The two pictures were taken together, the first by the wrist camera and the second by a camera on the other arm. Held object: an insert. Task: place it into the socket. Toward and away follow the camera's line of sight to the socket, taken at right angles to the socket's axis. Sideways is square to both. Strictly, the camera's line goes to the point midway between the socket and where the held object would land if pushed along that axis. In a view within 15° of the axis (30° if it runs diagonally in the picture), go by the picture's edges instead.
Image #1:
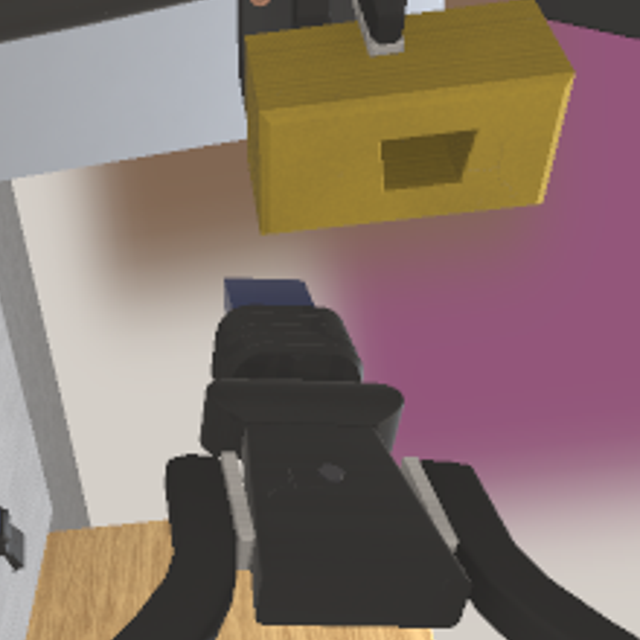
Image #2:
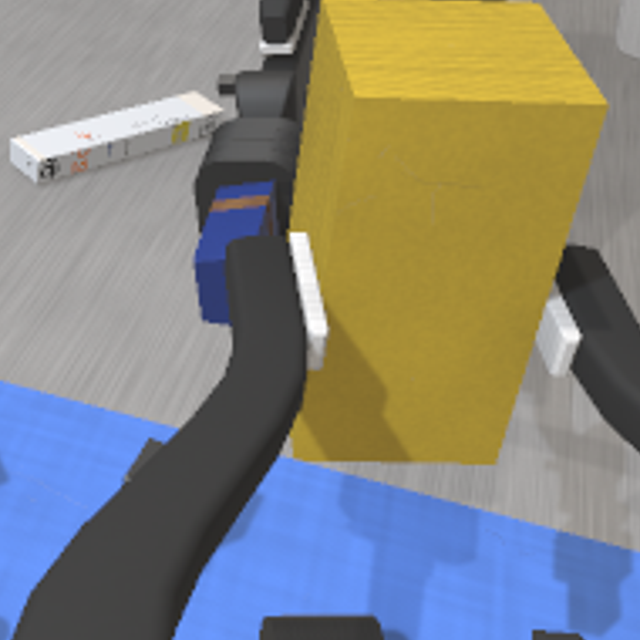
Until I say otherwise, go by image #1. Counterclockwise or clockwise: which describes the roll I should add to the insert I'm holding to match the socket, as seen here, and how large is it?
Counterclockwise, 10°.

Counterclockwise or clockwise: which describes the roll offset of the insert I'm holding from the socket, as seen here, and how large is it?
Clockwise, 10°.

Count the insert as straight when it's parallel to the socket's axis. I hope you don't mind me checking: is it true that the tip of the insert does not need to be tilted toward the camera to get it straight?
No

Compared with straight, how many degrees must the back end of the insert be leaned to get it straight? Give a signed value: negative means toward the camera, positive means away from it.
+14°

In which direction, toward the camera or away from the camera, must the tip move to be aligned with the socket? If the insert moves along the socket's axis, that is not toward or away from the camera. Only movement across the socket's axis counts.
Toward

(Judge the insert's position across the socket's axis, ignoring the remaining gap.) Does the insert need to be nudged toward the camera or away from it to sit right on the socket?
Toward it

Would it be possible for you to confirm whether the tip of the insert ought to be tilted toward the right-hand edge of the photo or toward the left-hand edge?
It ought to be tilted toward the right-hand edge.

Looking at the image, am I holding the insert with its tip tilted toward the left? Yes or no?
Yes
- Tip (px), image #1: [259, 300]
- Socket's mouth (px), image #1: [425, 162]
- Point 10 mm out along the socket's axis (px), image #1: [438, 199]
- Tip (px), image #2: [225, 293]
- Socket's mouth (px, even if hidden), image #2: [395, 158]
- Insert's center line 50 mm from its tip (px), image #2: [282, 115]
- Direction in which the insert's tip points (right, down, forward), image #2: [-0.25, 0.62, -0.74]
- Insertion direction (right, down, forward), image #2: [0.01, 0.61, -0.79]
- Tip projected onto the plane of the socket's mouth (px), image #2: [229, 332]
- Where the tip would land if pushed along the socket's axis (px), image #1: [254, 267]
